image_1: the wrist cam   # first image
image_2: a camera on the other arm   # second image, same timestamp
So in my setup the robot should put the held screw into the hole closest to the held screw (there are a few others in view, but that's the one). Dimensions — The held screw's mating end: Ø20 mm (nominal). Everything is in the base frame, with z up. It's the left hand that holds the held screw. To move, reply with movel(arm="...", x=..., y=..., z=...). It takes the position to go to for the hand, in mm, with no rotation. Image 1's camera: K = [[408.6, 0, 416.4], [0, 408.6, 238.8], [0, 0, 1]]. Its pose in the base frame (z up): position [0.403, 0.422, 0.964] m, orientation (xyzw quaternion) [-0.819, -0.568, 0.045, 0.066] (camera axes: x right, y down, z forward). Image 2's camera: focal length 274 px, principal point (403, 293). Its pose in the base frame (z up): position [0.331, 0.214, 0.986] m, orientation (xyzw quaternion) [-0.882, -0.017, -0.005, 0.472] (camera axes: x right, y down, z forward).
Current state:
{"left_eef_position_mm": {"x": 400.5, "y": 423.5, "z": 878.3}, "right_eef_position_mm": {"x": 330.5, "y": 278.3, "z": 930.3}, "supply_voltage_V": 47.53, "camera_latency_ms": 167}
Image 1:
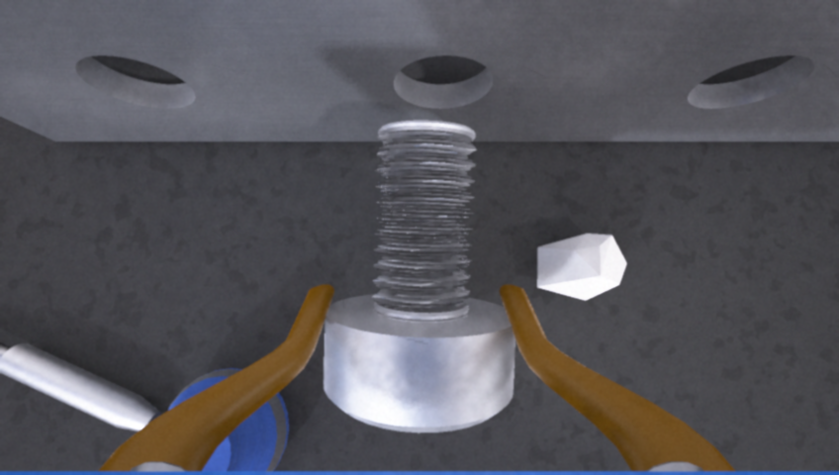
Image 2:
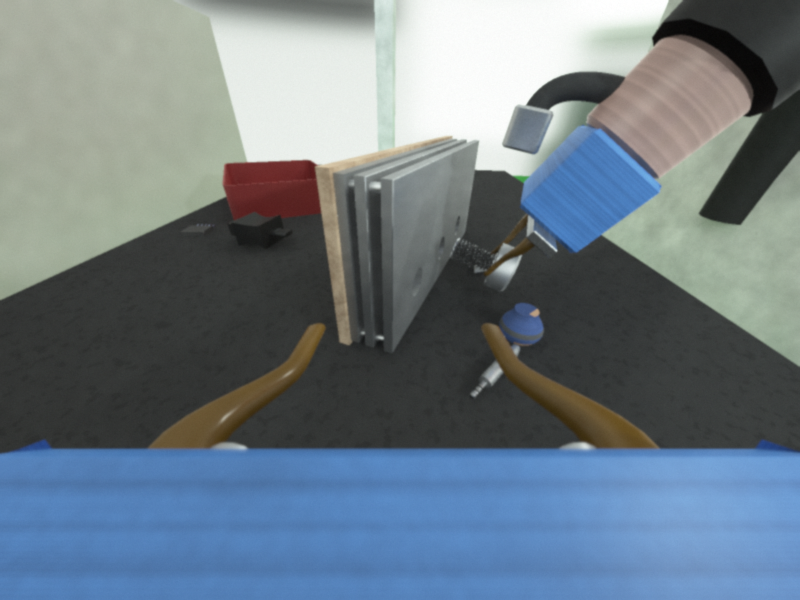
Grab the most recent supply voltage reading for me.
47.53 V
